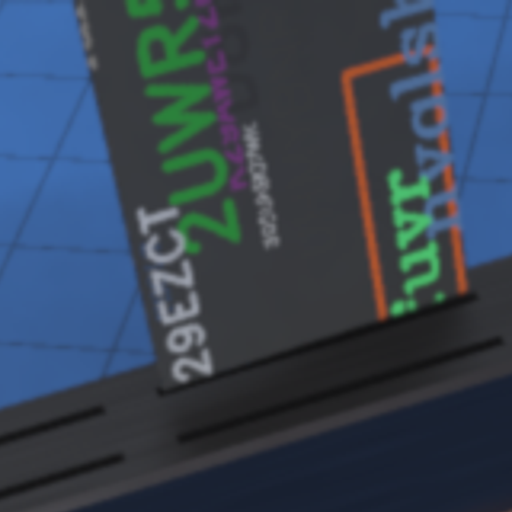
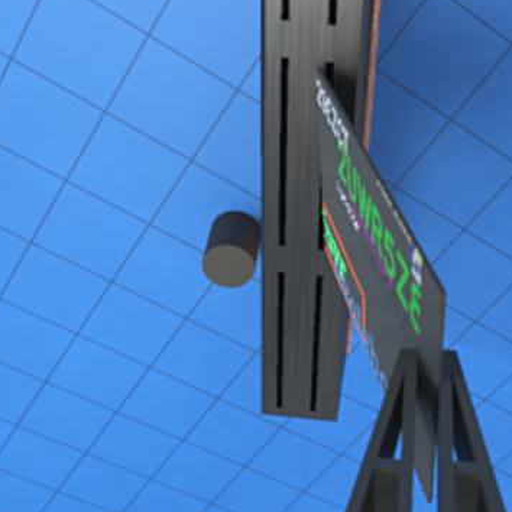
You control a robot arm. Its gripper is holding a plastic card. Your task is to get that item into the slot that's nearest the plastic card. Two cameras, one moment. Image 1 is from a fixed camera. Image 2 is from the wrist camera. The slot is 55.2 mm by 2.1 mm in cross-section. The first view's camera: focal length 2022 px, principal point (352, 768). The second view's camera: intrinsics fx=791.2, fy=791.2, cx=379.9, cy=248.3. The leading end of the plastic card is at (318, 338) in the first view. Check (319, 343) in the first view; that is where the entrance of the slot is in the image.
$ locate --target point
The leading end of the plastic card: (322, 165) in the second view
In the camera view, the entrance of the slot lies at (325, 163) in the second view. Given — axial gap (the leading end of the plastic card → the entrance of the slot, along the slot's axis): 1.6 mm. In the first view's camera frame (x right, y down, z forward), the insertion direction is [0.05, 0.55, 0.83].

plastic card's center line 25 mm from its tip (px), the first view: (292, 190)
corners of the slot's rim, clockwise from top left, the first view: (157, 387), (473, 292), (478, 300), (160, 396)
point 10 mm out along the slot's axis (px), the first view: (315, 297)
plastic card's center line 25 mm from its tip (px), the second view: (347, 218)
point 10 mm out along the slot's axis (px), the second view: (320, 182)
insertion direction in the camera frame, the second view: [0.06, -0.56, 0.82]
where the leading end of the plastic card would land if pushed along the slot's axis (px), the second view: (323, 162)
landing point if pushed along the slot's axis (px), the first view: (319, 345)

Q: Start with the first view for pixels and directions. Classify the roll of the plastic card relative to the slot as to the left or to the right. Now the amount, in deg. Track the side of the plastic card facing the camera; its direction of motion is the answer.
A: 5° right

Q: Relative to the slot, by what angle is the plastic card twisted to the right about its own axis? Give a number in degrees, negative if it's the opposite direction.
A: 5

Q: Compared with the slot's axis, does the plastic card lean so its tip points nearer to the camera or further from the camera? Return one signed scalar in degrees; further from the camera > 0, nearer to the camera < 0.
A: -20

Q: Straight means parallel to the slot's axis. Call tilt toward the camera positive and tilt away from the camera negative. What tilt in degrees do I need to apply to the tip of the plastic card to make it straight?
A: -20°

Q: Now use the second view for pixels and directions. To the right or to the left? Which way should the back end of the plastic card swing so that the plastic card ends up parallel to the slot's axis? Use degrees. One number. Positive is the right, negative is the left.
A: -20

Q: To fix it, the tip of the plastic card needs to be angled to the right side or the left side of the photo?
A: It needs to be angled to the right side.
